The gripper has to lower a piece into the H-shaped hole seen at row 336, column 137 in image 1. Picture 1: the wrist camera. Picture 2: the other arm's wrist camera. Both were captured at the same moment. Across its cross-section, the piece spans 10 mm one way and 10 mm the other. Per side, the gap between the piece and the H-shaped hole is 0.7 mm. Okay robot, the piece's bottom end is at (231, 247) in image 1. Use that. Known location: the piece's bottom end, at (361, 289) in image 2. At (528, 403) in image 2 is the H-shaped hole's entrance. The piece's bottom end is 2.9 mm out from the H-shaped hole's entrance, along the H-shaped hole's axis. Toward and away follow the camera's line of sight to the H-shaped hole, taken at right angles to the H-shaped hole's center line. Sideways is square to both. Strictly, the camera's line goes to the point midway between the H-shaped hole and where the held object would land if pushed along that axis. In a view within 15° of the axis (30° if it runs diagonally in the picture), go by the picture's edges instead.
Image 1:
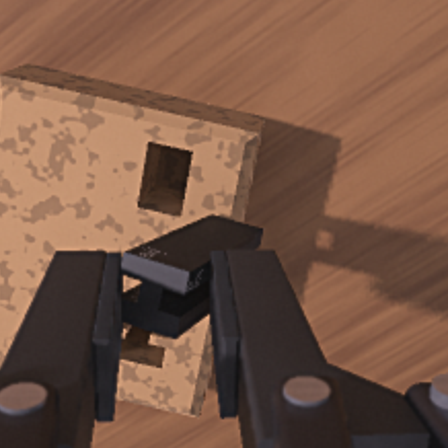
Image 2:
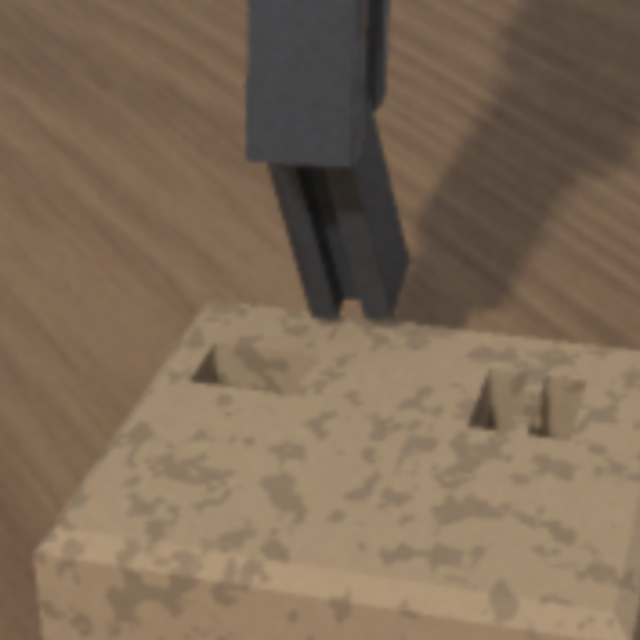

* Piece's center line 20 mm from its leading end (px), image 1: (190, 272)
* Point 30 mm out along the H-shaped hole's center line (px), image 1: (94, 422)
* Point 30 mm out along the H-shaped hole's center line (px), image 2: (528, 159)
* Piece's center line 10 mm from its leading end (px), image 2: (344, 227)
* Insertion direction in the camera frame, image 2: [0.01, 0.95, 0.32]
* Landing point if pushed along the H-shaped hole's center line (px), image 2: (362, 310)
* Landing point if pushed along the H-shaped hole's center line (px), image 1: (233, 242)
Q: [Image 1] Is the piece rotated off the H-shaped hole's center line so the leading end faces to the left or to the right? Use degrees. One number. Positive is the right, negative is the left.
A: 15
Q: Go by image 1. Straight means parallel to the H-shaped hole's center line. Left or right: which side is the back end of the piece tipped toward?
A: Left
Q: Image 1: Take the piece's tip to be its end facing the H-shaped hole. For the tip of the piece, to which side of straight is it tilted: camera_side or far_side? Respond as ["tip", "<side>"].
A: ["tip", "far_side"]
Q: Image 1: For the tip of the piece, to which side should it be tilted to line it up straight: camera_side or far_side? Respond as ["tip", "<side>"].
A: ["tip", "camera_side"]
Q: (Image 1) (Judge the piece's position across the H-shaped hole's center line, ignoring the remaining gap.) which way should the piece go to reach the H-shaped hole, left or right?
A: left
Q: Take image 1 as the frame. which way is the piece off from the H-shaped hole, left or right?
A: right
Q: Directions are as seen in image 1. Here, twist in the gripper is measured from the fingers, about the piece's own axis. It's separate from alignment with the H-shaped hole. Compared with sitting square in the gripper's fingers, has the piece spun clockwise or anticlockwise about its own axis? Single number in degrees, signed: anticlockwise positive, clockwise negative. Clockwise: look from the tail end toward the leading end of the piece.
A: -12
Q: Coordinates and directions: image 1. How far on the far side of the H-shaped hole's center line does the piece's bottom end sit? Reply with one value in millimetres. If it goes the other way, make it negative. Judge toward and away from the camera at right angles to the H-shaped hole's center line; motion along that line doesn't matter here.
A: -25.8
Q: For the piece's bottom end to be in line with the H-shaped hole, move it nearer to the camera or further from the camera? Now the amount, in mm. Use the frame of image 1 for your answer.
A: 25.8 mm further
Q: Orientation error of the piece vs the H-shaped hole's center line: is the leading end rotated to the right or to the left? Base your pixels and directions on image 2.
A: Right
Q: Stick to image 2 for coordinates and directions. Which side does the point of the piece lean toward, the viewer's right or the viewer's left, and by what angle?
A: The viewer's right, 9°
